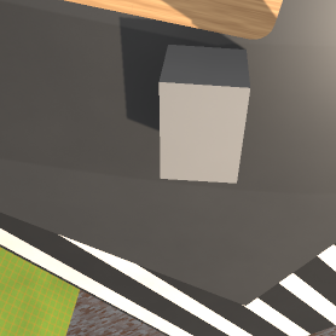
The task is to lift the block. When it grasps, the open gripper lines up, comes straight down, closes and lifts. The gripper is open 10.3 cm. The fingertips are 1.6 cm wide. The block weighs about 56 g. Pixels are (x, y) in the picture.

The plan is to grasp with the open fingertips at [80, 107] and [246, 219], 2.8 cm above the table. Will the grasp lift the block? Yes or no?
No
